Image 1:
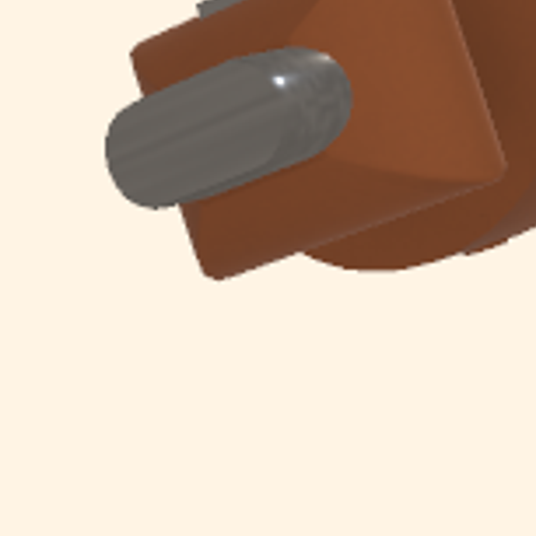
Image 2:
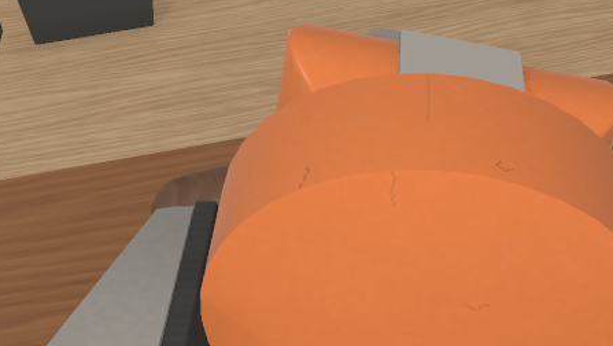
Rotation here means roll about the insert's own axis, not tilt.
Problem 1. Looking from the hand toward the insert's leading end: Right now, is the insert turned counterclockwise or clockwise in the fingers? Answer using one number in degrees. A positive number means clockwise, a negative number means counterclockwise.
12.2

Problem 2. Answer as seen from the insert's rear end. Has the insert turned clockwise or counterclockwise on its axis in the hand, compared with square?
clockwise

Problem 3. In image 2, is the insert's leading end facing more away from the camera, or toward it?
away
